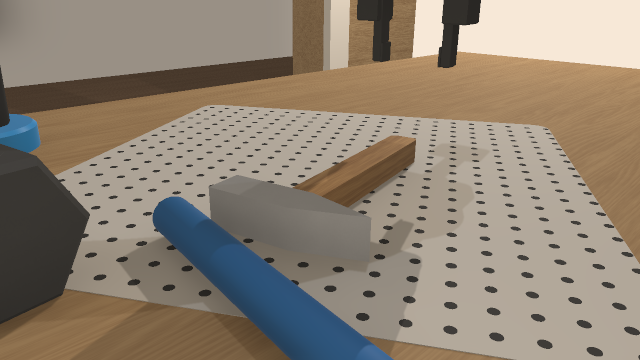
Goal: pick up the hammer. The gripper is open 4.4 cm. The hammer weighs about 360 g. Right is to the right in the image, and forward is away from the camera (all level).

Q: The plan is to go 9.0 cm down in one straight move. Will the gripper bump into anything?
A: Yes.
